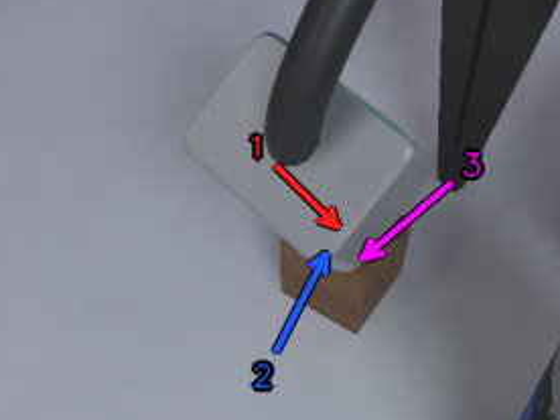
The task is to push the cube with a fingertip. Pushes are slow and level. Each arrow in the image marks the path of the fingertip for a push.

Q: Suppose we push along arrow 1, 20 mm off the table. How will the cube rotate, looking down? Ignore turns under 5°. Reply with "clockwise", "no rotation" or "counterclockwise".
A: clockwise
